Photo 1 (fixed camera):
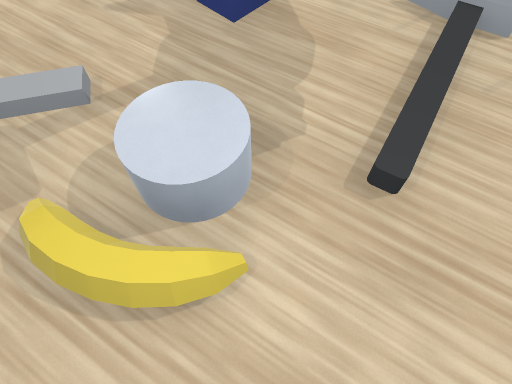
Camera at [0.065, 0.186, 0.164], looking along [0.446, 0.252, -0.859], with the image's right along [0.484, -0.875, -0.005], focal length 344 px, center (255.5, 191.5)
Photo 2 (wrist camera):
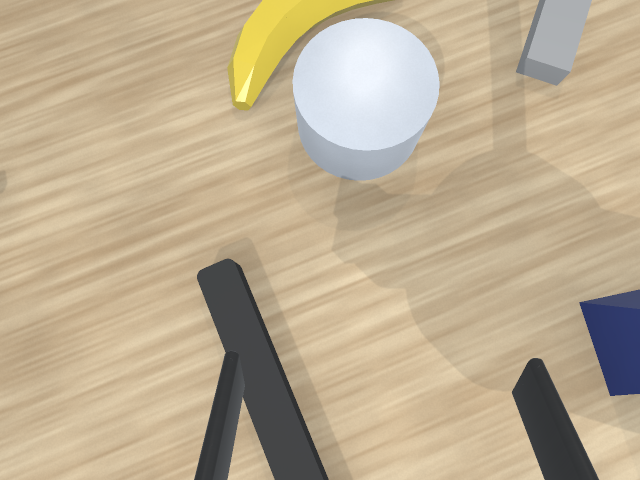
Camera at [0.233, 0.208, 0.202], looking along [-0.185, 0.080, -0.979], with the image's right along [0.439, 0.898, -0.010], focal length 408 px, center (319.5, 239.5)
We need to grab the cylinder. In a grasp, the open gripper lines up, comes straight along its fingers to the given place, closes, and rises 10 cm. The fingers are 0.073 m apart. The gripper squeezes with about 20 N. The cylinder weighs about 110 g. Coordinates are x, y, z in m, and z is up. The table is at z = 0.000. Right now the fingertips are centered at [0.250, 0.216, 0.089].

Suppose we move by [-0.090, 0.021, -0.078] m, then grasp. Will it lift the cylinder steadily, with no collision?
No.

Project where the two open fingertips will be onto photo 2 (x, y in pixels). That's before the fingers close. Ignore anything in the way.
[238, 162] and [385, 165]

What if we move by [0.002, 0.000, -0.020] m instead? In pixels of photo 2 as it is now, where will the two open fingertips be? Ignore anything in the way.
[258, 368] and [491, 374]

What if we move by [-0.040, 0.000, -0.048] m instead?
[225, 261] and [408, 265]
